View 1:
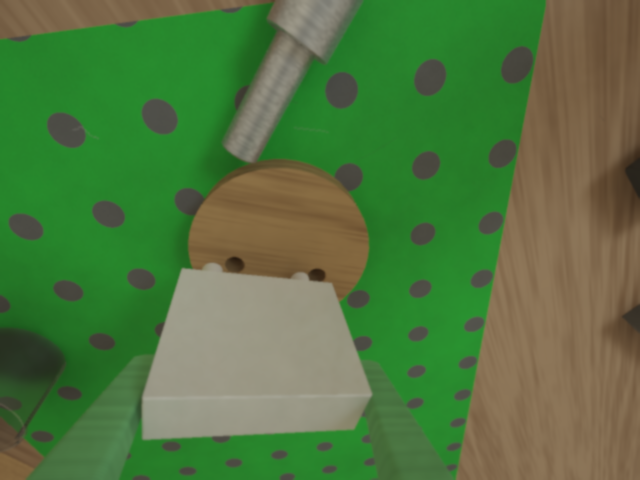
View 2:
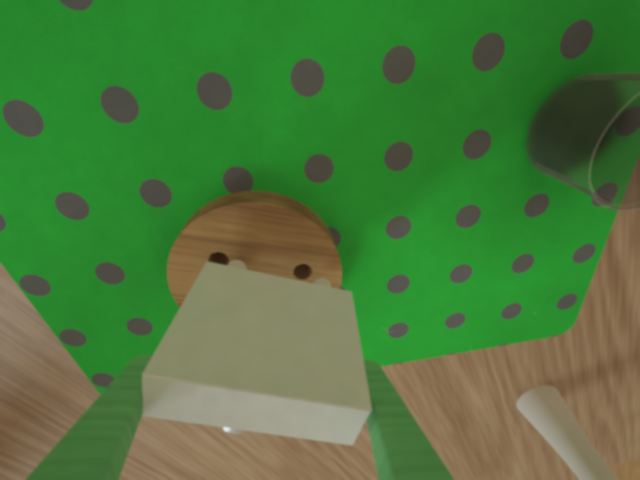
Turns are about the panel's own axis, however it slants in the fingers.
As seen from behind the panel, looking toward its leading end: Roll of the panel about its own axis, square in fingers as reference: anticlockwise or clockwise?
clockwise

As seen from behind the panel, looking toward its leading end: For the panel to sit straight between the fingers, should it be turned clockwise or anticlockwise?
anticlockwise
